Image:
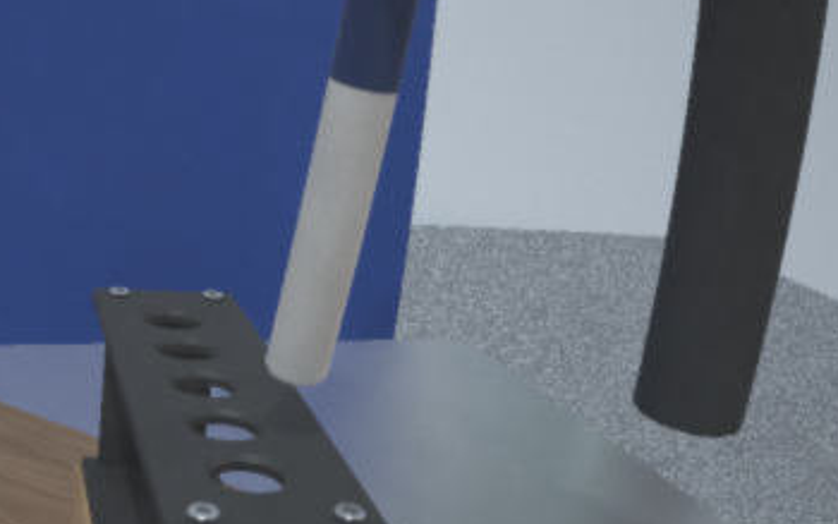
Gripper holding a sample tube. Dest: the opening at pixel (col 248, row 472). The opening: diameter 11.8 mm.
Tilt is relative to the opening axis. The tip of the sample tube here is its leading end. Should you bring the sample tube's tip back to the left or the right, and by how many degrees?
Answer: The right, 6°
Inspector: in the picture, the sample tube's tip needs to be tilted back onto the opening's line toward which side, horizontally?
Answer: Right
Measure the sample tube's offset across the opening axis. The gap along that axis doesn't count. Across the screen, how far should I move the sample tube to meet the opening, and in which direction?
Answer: 5 mm to the left
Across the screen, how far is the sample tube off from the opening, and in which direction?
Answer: 5 mm to the right
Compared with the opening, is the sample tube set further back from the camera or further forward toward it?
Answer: Further back
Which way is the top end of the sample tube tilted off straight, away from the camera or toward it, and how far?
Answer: Toward the camera, 8 degrees
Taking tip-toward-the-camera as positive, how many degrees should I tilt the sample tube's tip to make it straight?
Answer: 8 degrees
